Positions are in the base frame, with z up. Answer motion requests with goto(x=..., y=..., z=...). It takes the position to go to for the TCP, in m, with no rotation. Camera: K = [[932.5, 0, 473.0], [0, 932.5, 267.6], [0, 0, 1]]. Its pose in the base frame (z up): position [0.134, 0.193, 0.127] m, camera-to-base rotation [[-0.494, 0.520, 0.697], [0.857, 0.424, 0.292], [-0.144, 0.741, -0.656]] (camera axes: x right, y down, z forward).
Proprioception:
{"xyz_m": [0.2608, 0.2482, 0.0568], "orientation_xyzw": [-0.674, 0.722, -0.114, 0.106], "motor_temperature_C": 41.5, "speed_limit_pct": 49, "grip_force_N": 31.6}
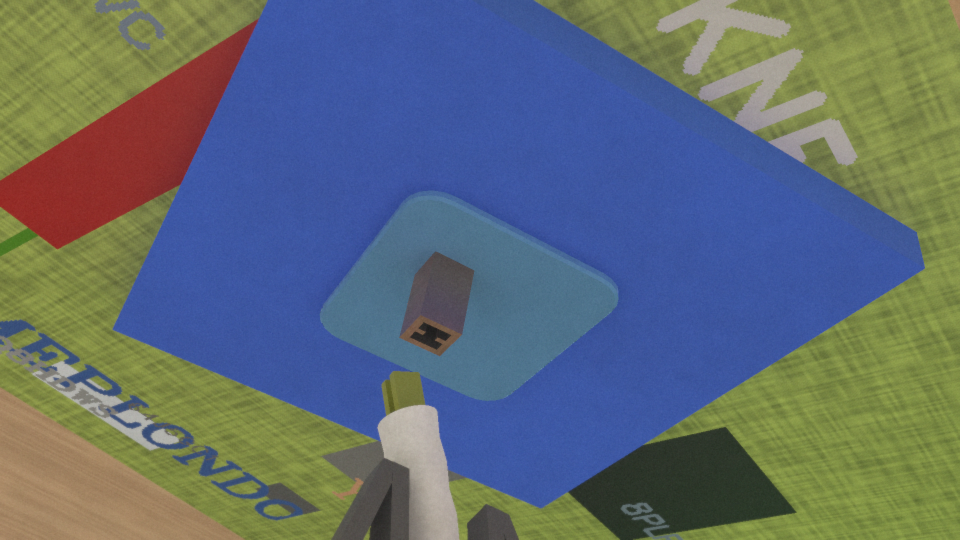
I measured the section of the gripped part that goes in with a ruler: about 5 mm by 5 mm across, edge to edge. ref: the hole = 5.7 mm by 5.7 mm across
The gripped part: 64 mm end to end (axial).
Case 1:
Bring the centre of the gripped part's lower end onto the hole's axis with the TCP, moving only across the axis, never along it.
goto(x=0.2607, y=0.2519, z=0.0568)
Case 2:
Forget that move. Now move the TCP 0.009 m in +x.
goto(x=0.2698, y=0.2482, z=0.0568)
